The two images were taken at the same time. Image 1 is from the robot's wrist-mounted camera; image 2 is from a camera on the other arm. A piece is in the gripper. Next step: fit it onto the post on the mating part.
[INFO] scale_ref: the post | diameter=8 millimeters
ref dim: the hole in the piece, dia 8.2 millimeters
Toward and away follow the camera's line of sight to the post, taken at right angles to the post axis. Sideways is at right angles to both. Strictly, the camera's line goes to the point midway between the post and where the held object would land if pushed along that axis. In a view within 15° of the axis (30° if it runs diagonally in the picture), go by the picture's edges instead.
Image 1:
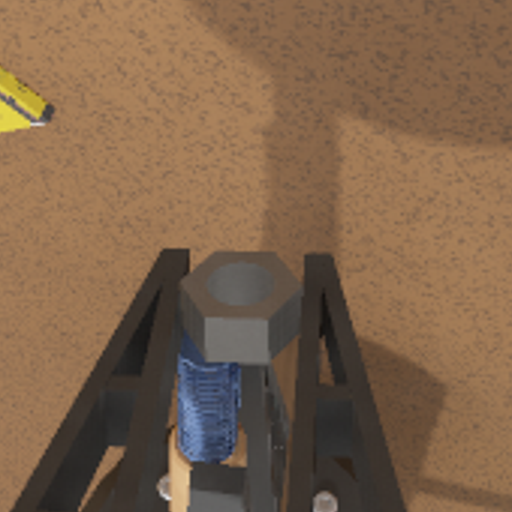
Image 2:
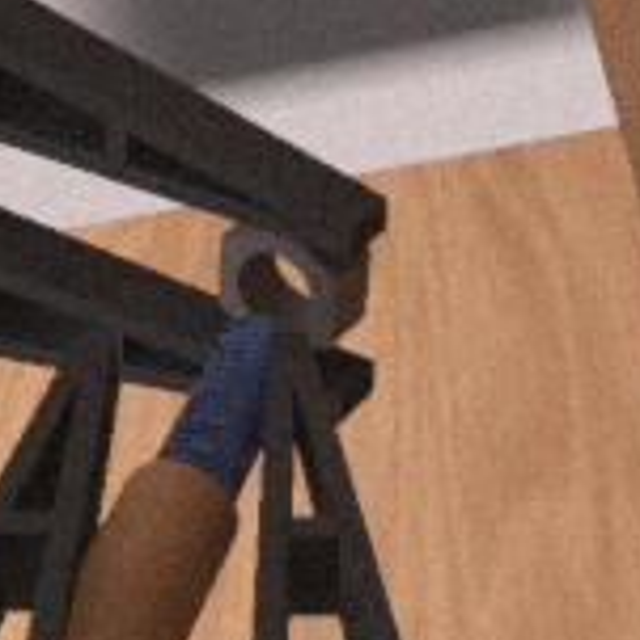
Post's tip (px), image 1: [209, 342]
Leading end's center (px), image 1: [242, 328]
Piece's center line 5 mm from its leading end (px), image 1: [241, 295]
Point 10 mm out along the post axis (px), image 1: [210, 292]
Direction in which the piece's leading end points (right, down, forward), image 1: [0.02, 0.91, 0.41]
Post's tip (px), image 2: [263, 347]
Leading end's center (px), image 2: [274, 292]
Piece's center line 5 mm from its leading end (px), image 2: [301, 268]
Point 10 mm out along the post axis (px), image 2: [293, 287]
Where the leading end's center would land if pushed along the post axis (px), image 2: [263, 313]
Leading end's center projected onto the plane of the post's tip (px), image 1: [241, 345]

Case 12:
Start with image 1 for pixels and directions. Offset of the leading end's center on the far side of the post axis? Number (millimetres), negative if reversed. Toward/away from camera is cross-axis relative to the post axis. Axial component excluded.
-0.3

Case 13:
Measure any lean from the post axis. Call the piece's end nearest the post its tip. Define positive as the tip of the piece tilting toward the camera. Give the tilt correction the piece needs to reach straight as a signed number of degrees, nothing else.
-15

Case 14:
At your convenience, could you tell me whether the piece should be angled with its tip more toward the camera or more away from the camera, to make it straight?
Away

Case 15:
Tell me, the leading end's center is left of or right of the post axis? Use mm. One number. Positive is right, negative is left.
4.0
